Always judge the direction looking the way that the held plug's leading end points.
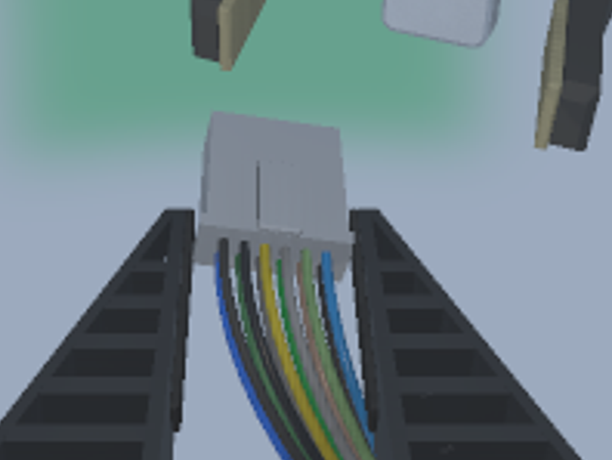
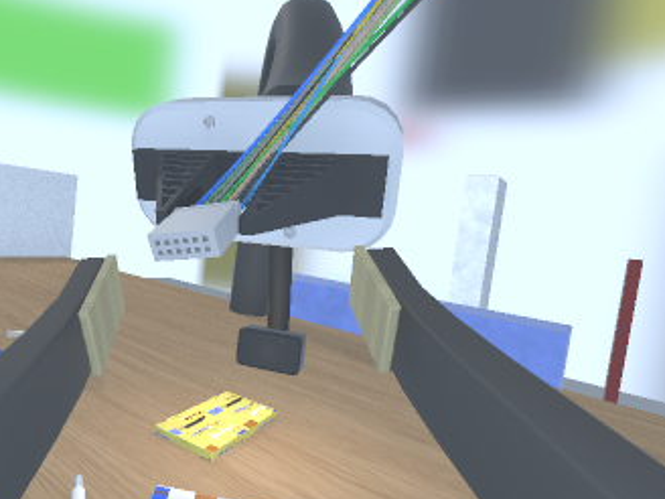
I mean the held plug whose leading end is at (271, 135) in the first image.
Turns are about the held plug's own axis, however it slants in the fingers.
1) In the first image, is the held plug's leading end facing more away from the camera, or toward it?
Away
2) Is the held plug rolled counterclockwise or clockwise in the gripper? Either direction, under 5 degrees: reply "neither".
Clockwise
